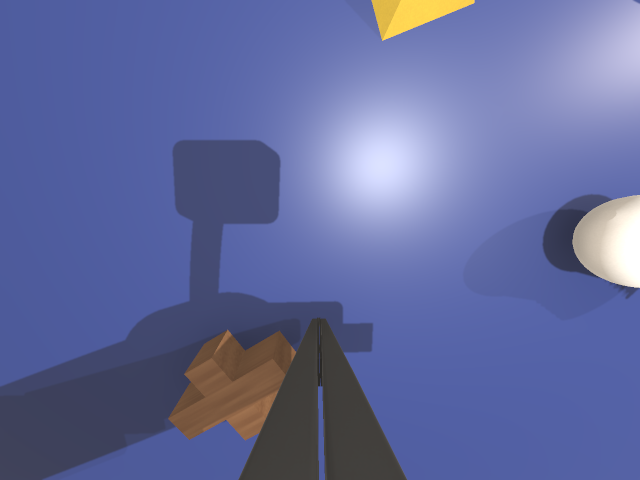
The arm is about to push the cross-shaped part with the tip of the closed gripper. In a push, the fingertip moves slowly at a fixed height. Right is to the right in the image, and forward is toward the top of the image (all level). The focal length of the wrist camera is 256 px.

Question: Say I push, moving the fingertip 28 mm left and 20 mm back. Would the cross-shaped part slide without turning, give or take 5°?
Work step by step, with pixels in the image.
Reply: The push goes from (319, 329) to (273, 358).
In the image, it goes mostly left.
The center of mass is at (236, 383). Projected to the push's height, it's at (237, 379).
The push's line passes through the center of mass.
Pushing left, through the center of mass, slides it with almost no turn.
Answer: Yes.

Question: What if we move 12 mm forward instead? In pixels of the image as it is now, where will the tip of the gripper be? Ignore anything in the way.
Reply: (319, 312)

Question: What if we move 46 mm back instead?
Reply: (319, 392)

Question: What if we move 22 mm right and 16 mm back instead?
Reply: (354, 352)

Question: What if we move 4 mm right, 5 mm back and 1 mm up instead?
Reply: (326, 338)
